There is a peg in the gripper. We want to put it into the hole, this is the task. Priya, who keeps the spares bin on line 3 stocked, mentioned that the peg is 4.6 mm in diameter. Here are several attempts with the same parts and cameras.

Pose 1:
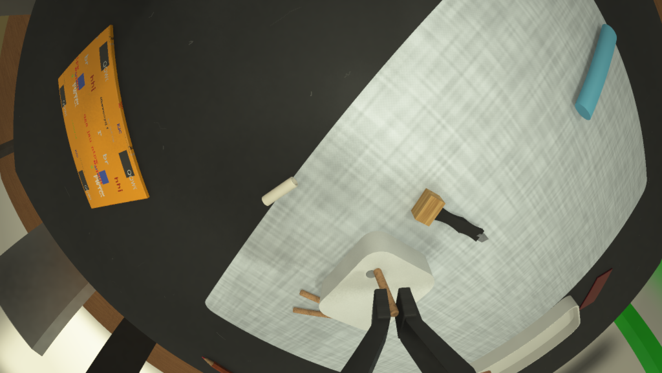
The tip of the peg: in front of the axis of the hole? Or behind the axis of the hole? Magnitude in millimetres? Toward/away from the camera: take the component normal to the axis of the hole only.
2.7 mm in front
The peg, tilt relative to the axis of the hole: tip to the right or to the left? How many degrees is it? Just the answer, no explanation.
10 deg left

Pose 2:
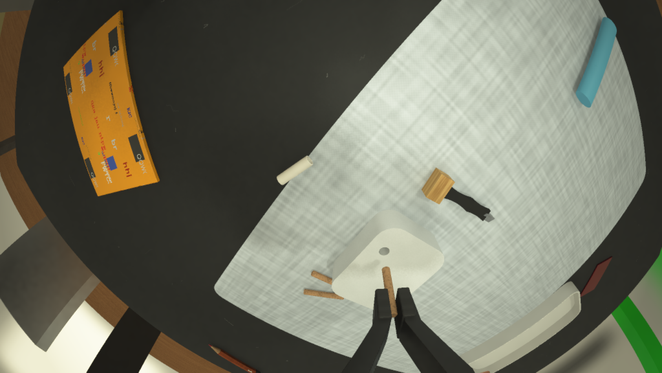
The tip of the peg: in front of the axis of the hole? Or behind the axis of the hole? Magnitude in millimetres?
4.1 mm behind
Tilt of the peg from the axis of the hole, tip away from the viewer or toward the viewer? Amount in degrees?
0 deg
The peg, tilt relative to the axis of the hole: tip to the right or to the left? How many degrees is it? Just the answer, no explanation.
0 deg

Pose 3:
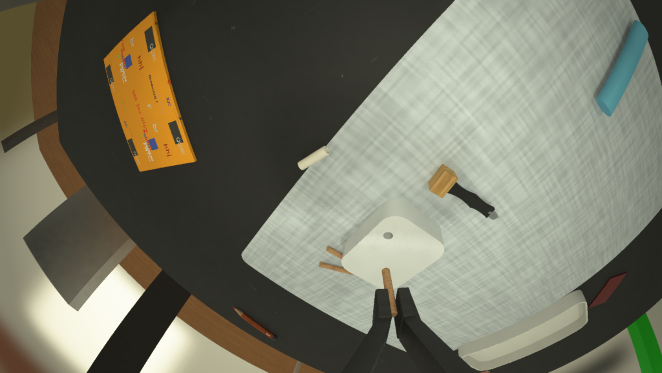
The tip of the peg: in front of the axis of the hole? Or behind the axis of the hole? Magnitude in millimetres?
0.7 mm behind
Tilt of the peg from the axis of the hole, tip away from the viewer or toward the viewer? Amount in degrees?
8 deg away
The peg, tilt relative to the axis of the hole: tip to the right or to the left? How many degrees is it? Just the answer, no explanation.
10 deg left

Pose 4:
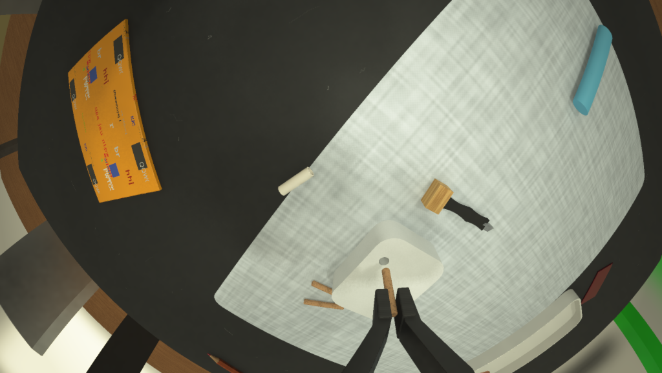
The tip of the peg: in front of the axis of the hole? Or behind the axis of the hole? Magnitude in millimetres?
0.0 mm
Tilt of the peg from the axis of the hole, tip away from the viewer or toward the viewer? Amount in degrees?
0 deg
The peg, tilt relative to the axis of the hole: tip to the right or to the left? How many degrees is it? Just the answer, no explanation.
0 deg

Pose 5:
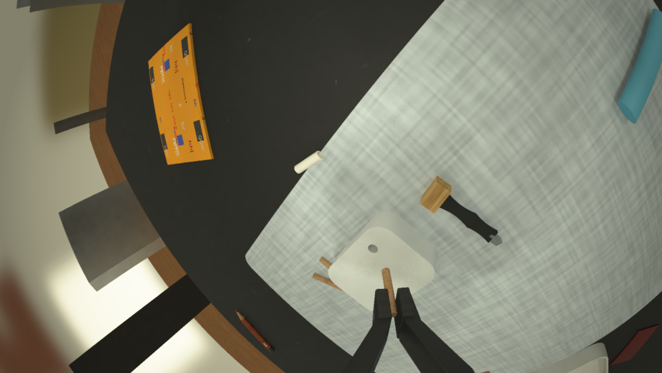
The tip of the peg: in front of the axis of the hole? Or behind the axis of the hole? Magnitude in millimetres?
0.3 mm behind
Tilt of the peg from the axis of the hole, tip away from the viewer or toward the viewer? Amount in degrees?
6 deg away
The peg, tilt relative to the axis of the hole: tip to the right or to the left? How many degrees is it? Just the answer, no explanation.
21 deg left

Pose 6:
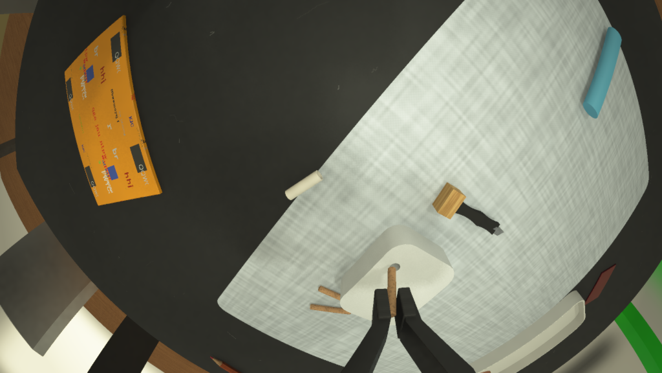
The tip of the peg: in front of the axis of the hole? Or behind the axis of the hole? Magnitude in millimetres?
1.9 mm in front
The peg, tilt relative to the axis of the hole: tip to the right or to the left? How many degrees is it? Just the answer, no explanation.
8 deg right
